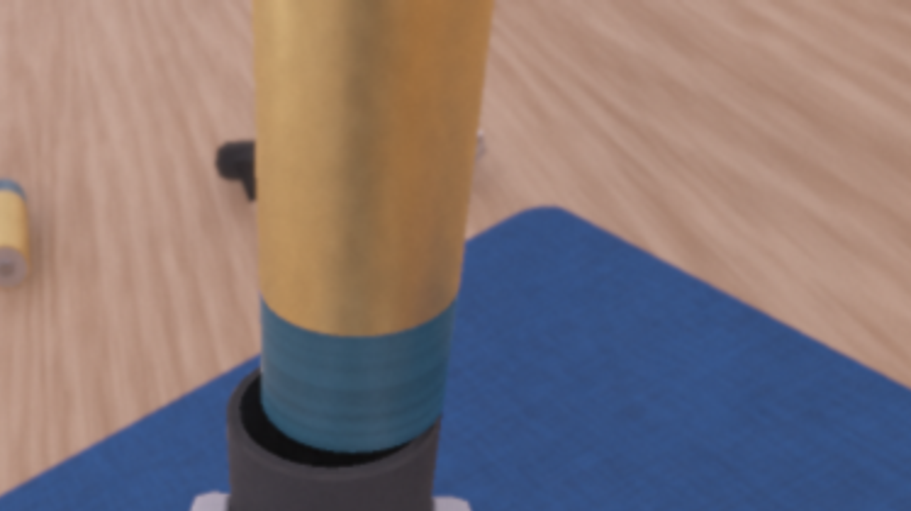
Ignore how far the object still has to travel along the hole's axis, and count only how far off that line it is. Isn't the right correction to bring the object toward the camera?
Yes
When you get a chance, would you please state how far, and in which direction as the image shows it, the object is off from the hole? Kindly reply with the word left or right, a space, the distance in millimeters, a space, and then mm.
right 1.9 mm
